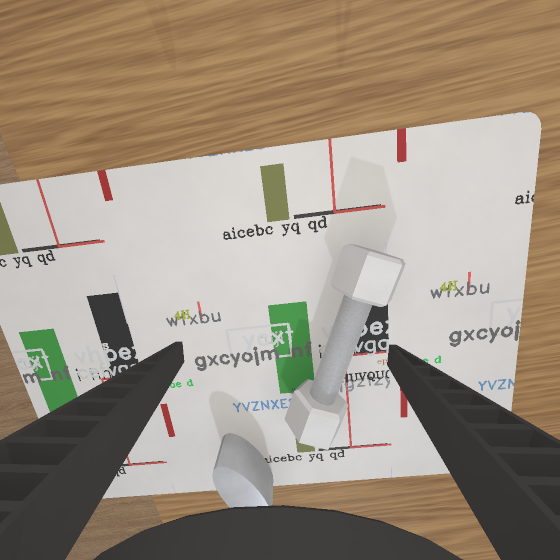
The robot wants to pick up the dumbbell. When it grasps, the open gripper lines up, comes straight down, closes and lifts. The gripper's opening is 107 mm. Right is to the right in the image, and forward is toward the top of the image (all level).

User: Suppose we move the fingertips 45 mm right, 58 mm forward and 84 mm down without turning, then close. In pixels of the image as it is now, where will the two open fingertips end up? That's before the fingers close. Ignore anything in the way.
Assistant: [274, 230] and [413, 230]

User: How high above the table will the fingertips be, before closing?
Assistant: 24 mm

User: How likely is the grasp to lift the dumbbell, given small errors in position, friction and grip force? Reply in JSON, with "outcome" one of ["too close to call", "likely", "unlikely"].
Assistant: {"outcome": "unlikely"}

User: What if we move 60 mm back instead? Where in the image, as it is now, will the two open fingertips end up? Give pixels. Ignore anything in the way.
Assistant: [192, 444] and [377, 448]

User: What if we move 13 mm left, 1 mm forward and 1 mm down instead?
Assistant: [159, 348] and [361, 350]

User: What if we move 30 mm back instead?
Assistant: [188, 400] and [382, 404]

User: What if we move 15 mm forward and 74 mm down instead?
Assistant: [217, 286] and [354, 287]
